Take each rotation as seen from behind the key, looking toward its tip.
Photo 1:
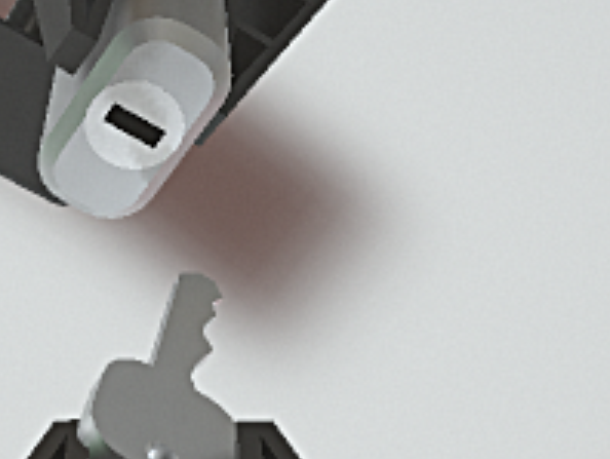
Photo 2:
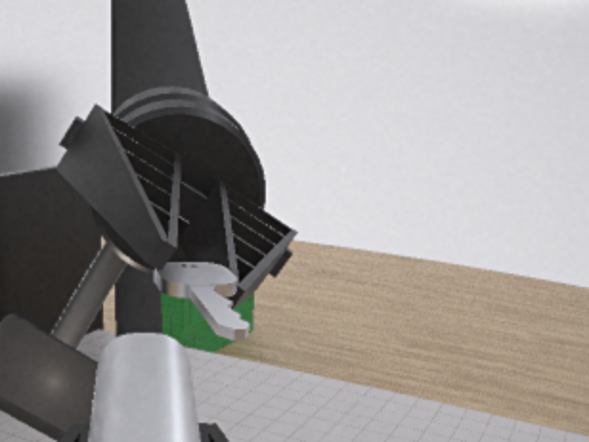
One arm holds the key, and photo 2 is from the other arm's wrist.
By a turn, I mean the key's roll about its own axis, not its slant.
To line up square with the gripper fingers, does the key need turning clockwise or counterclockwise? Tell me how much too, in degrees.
counterclockwise, 29°
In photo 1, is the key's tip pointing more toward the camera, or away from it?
away
